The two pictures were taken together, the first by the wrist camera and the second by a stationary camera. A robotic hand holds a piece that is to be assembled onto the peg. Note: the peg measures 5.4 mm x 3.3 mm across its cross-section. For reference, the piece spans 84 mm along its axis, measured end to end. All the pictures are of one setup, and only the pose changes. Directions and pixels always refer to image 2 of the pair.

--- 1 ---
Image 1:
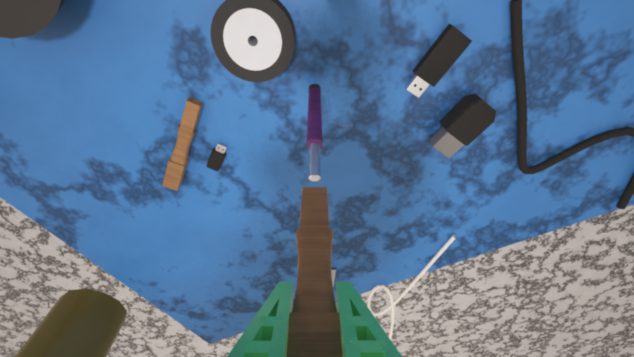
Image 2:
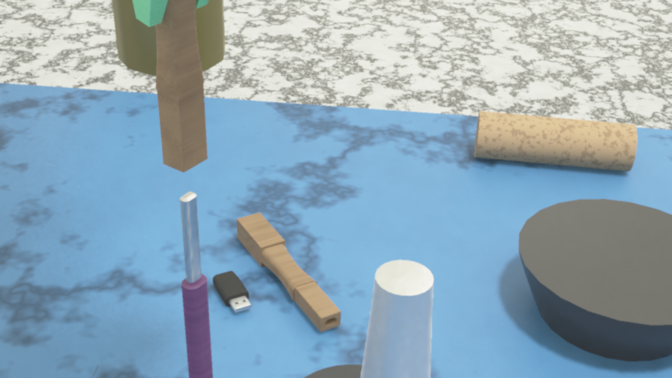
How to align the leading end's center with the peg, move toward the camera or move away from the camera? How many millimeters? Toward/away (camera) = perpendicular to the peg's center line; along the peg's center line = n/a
0 mm

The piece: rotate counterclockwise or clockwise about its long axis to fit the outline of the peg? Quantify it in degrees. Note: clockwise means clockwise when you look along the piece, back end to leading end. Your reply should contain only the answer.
0°

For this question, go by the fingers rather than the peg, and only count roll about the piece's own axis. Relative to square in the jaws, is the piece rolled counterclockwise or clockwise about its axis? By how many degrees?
0°
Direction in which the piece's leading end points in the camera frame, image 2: [-0.03, 0.85, 0.52]

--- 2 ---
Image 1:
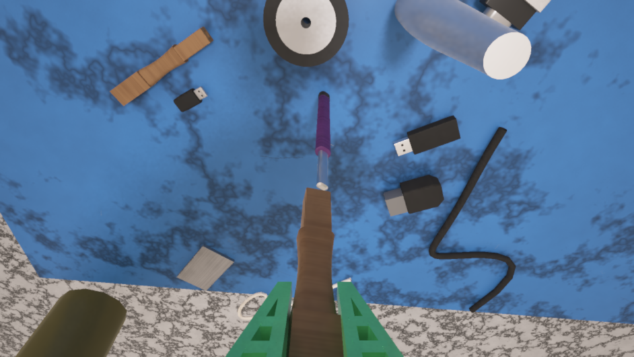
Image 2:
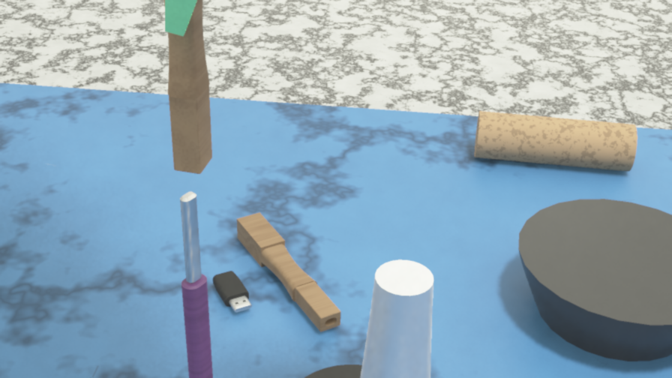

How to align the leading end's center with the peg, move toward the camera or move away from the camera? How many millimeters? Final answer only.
Toward, 2 mm

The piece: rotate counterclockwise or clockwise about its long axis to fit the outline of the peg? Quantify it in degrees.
Clockwise, 22°

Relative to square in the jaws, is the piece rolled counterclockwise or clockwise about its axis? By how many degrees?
Clockwise, 12°
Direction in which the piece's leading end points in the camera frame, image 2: [-0.04, 0.85, 0.53]

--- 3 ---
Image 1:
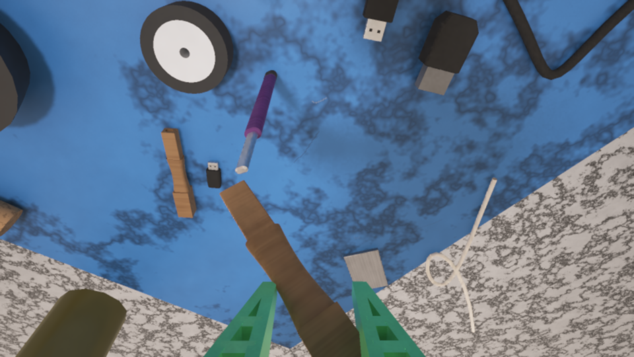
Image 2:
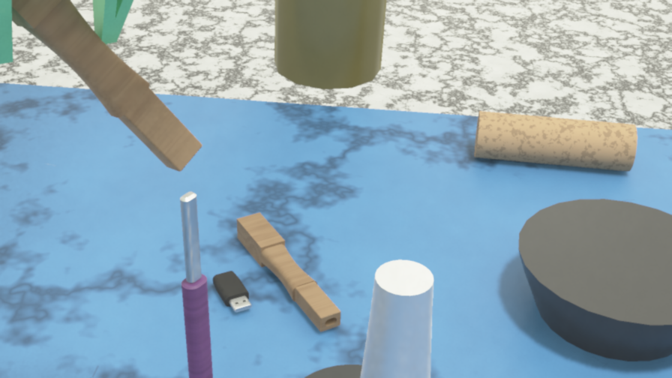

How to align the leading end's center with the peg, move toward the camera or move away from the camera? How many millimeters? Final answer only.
Toward, 2 mm

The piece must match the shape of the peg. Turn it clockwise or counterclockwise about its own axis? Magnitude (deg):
Counterclockwise, 11°

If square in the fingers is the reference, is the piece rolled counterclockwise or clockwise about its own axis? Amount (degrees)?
Counterclockwise, 7°
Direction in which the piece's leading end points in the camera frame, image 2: [0.52, 0.62, 0.59]
